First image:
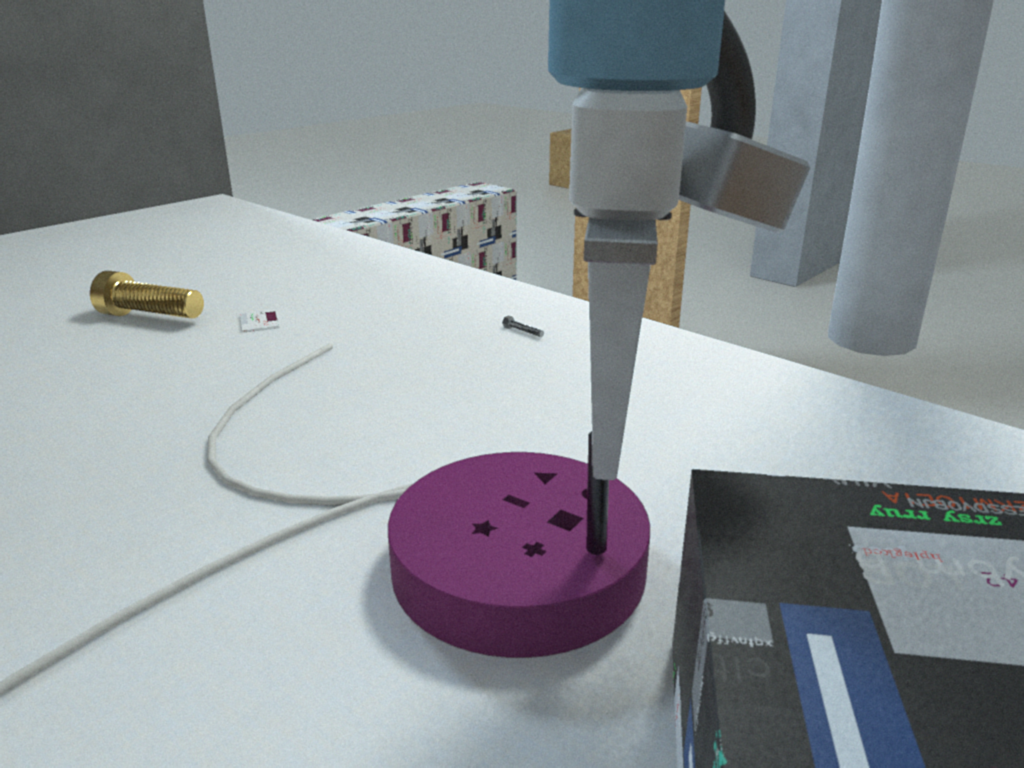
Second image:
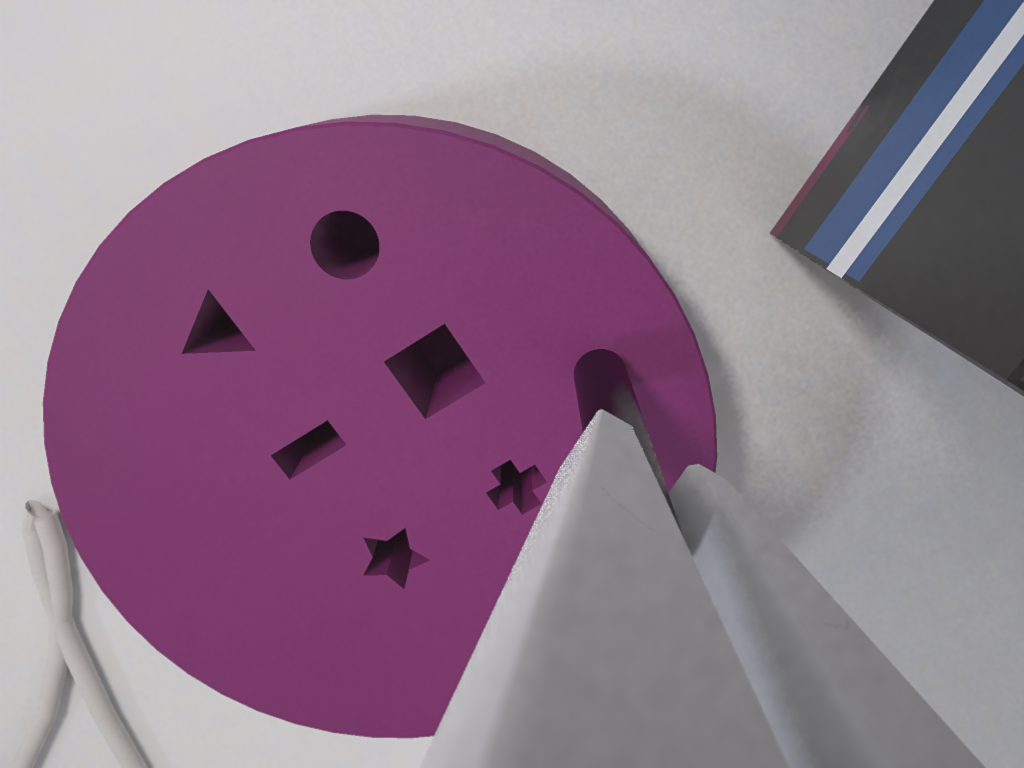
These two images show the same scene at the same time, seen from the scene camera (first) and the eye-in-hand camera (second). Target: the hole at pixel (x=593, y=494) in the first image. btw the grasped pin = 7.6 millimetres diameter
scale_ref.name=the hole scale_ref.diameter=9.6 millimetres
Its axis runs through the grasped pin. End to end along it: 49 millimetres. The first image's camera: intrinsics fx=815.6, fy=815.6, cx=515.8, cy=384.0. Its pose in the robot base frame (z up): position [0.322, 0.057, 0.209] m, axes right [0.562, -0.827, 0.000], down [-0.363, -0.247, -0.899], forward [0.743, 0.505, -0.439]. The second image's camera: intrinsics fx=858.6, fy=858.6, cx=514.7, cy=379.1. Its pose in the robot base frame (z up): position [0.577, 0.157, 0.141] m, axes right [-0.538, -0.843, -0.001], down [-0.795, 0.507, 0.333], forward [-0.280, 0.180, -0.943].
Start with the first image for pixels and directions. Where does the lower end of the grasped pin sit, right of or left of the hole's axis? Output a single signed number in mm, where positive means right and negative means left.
2.3
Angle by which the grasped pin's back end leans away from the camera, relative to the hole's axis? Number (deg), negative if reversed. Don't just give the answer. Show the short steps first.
If it were straight, the grasped pin would be seen about 53° from end-on
It's seen about 52° from end-on
Its back end leans 53 - 52 = 1° closer to the camera, so its tip points farther from the camera
Answer: -1
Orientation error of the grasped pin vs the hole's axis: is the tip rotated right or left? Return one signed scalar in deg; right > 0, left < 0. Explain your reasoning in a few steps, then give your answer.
Tip at [596, 550]
20 mm back along its center line: [597, 504]
If it were straight, that would be at [598, 504]
The difference has a component of 1.3 px left
At about 2.85 px/mm, that's 1.3 / 2.85 = 0.5 mm
Its back end leans asin(0.5 / 20) = 1° that way, so its tip points right
Answer: 1
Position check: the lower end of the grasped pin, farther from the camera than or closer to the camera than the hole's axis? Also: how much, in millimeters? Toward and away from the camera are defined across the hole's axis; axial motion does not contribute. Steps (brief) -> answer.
The first image: tip at [596, 550], hole at [593, 494]
The second image: tip at [599, 371], hole at [344, 245]
Let g be the gap along the axis, d the offset away from the first image's camera, and s the offset to the right in the first image
s ≈ 2.3 mm
In the first image it looks -20.3 mm out along the axis: 0.83 g + 0.55 d = -20.3
In the second image it looks 37.2 mm across the axis (down is positive): -0.95 d - 0.3 s = 37.2
Solving: g = 2.0 mm, d = -39.9 mm
Answer: 39.9 mm closer
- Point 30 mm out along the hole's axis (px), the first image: [596, 429]
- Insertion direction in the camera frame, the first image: [0.00, 0.90, 0.44]
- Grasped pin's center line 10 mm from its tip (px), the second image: [606, 397]
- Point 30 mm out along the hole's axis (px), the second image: [291, 298]
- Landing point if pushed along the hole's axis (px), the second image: [598, 367]
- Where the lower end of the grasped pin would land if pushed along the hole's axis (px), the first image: [596, 554]
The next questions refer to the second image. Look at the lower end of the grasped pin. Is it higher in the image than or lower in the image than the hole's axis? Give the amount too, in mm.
17.7 mm lower
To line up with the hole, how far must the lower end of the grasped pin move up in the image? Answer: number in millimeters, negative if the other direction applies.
17.7
